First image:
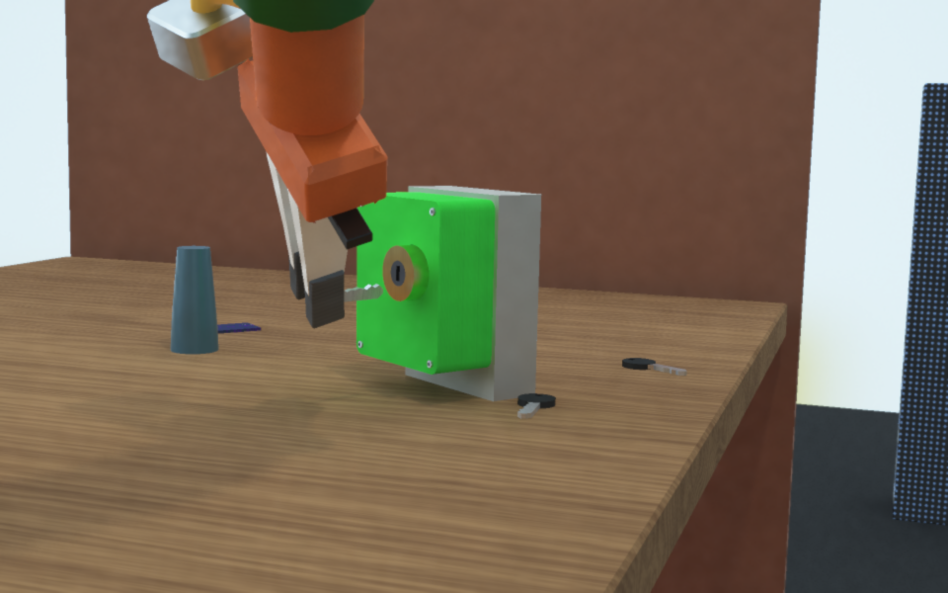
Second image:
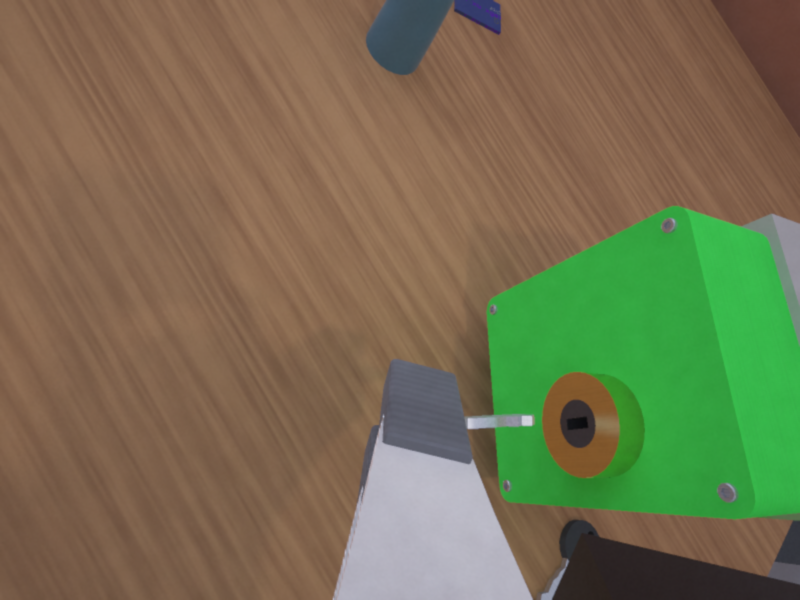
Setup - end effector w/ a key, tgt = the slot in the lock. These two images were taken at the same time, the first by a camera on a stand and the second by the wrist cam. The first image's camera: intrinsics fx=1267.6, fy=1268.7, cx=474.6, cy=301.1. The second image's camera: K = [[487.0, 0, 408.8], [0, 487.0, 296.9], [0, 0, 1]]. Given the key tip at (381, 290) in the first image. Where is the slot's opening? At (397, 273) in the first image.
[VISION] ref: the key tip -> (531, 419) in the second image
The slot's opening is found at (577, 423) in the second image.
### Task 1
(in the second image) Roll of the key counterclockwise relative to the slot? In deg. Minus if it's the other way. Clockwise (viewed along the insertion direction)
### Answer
-10
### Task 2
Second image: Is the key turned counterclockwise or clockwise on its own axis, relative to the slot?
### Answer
clockwise
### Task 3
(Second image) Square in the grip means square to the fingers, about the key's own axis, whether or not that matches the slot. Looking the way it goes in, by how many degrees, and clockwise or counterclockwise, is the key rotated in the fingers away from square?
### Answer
It's rotated 29° counterclockwise away from square.
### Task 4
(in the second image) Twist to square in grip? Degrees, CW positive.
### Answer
+29°
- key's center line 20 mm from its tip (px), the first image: (350, 293)
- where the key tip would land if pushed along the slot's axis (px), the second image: (555, 420)
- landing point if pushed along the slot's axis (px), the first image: (395, 289)
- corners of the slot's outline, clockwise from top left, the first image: (396, 265), (399, 266), (399, 281), (396, 280)
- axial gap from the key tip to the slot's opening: 9.0 mm
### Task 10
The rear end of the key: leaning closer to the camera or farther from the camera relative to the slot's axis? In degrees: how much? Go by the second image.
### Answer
0°
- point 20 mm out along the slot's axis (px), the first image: (365, 275)
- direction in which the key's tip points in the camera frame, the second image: [0.89, 0.07, 0.45]
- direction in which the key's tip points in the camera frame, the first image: [0.75, -0.08, 0.66]
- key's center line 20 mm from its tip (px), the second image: (475, 422)
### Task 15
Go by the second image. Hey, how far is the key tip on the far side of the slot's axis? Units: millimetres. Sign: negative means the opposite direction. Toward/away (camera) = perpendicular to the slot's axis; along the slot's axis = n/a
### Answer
8.8
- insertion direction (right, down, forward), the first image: [0.79, -0.07, 0.61]
